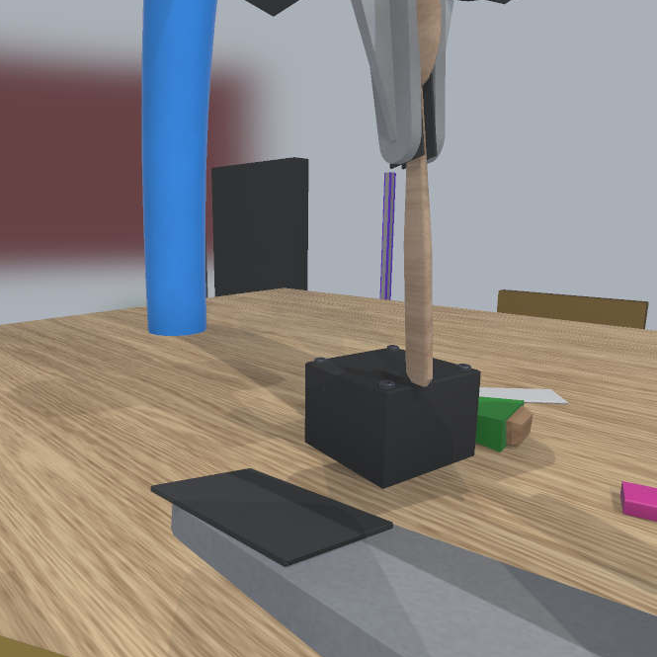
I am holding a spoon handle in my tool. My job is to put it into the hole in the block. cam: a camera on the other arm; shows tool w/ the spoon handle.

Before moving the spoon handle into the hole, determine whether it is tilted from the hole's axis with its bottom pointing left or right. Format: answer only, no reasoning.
right

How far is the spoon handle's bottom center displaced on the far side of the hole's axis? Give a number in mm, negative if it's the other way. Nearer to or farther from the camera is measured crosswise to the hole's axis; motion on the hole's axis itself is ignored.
-10

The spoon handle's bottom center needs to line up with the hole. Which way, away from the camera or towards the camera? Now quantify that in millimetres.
away, 10 mm

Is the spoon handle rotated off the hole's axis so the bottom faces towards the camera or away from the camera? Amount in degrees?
away, 2°

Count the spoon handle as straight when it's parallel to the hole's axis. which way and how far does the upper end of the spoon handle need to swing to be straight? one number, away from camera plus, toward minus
+2°

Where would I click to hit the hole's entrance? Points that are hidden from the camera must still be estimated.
[386, 375]

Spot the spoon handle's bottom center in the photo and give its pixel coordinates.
[419, 383]

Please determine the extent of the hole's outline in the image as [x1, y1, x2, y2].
[370, 370, 403, 380]

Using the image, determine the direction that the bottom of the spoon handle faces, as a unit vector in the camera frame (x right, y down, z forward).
[0.07, 0.97, 0.21]

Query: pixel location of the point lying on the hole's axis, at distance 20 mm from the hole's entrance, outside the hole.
[388, 332]

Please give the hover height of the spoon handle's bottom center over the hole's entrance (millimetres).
0 mm

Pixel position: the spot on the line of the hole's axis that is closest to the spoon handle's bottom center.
[386, 375]

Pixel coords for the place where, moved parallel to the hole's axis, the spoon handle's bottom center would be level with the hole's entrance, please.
[419, 384]

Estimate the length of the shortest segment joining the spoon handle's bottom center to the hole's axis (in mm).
17 mm
